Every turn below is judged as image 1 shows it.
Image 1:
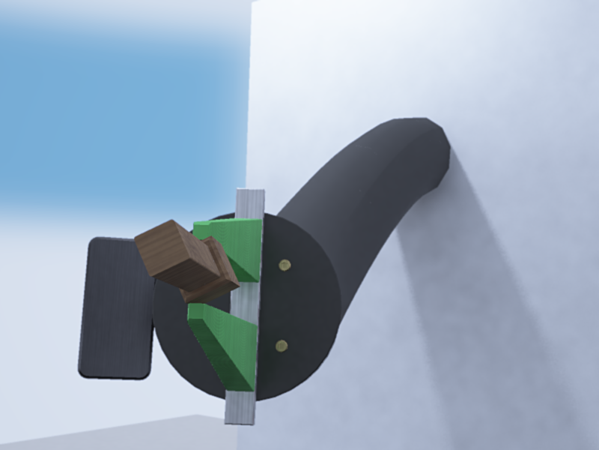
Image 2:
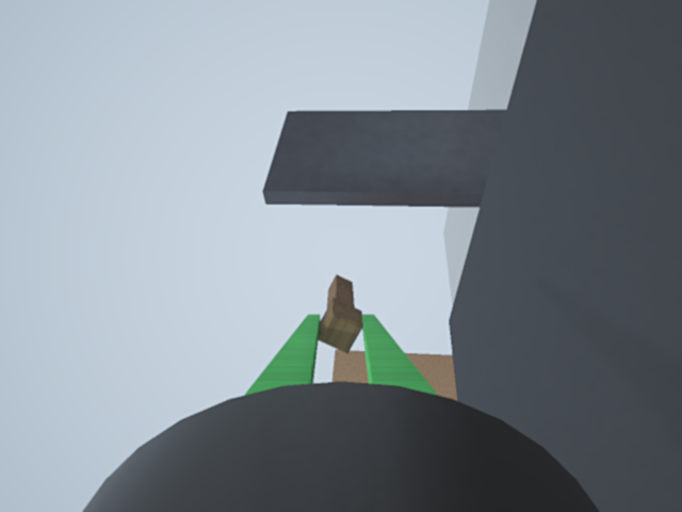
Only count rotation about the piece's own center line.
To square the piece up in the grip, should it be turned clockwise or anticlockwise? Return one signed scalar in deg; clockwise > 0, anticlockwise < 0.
27
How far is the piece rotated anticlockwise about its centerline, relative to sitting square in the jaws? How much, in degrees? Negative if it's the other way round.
27
